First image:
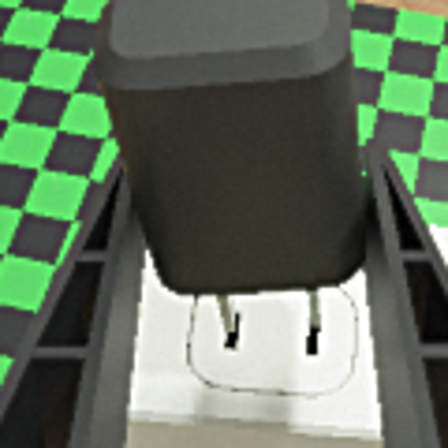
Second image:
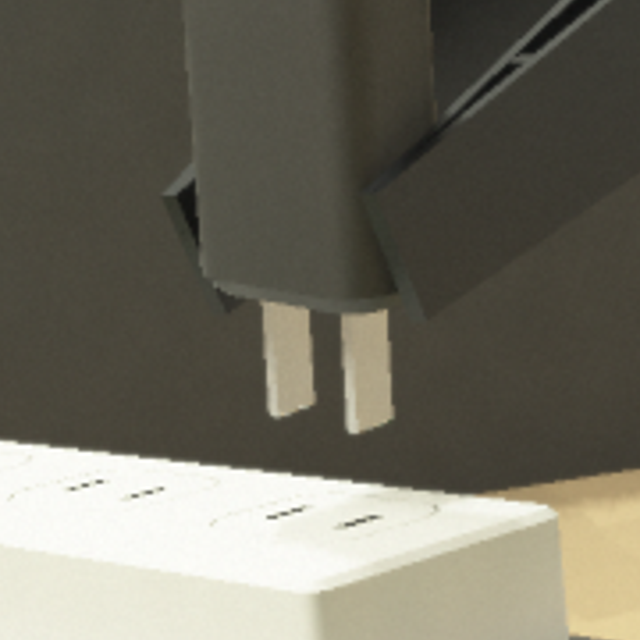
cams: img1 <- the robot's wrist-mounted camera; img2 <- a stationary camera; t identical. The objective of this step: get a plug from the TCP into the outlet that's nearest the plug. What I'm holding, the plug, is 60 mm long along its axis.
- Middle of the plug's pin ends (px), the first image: [273, 312]
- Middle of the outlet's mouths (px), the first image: [272, 333]
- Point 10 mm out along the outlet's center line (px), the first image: [273, 301]
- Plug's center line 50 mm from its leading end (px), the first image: [229, 72]
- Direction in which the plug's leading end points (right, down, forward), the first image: [0.11, 0.63, 0.77]
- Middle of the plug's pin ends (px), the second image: [330, 419]
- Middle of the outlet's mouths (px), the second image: [323, 516]
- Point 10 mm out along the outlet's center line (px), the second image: [315, 434]
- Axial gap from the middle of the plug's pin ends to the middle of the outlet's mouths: 11.4 mm
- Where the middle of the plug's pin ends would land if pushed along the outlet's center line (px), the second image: [340, 511]
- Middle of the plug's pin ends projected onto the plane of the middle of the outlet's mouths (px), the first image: [272, 349]
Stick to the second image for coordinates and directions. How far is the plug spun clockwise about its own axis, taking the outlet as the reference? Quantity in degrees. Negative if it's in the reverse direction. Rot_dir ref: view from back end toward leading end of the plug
-5.2
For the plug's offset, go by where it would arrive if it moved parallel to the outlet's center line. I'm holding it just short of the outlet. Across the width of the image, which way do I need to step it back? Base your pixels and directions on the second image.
To the left.
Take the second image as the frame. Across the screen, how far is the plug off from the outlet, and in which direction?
2.0 mm to the right
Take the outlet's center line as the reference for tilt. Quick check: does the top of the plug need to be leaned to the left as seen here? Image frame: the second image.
Yes.
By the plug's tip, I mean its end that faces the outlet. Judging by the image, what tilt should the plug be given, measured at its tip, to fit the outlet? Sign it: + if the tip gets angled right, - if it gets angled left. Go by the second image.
2.2°
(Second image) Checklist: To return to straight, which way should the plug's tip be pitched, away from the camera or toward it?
The tip should be pitched 6.9° toward the camera.
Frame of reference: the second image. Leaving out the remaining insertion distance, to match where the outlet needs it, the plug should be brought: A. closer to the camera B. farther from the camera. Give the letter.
A
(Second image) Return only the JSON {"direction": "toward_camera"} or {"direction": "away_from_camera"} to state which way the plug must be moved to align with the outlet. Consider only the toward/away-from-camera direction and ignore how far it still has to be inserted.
{"direction": "toward_camera"}
